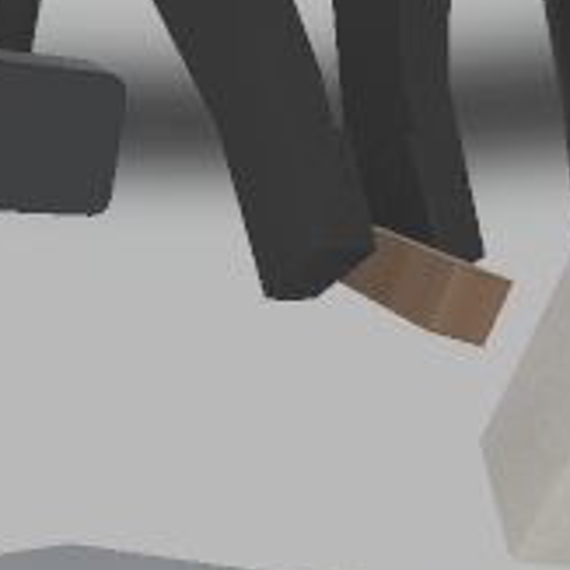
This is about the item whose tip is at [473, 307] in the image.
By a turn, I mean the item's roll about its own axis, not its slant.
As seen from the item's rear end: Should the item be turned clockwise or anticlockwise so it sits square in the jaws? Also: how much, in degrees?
Clockwise, 11°
